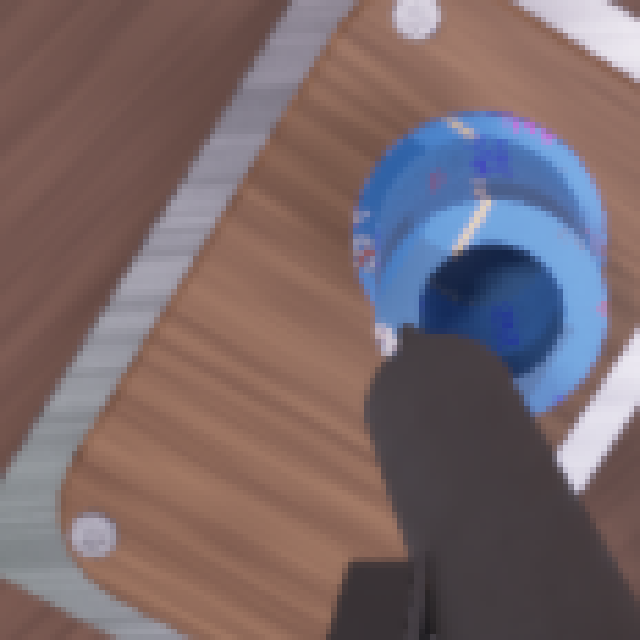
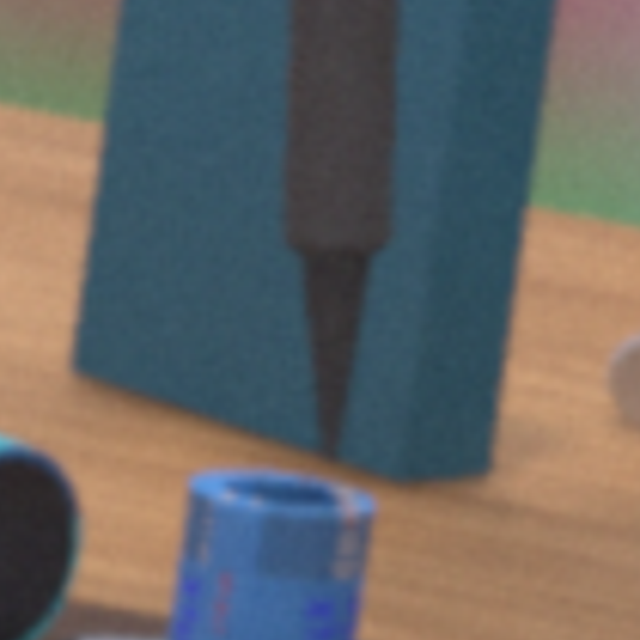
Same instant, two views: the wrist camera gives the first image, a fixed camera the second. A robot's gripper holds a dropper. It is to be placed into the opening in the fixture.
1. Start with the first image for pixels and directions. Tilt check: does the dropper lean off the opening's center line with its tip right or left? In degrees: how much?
6 degrees left

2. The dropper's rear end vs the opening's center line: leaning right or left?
Right

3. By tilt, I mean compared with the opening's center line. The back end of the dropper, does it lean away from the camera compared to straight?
No

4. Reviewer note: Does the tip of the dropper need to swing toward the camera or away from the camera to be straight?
The tip needs to swing 3° toward the camera.

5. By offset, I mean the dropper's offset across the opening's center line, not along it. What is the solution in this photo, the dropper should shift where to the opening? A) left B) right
B

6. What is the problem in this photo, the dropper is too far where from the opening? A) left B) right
A
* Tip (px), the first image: (407, 331)
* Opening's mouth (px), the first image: (491, 313)
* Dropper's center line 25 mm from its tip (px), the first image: (444, 416)
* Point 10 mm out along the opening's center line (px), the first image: (497, 350)
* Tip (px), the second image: (329, 461)
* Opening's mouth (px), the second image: (282, 493)
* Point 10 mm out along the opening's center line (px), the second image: (296, 399)
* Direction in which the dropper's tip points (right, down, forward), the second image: [-0.03, 1.00, -0.03]
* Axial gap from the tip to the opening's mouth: 5.1 mm
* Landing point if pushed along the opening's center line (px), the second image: (322, 509)
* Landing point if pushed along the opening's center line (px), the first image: (406, 313)

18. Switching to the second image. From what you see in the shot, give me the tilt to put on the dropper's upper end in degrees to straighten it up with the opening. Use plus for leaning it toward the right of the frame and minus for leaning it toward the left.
6°

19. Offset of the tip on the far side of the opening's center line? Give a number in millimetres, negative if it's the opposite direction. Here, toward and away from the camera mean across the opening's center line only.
-5.7

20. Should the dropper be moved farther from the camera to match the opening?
Yes
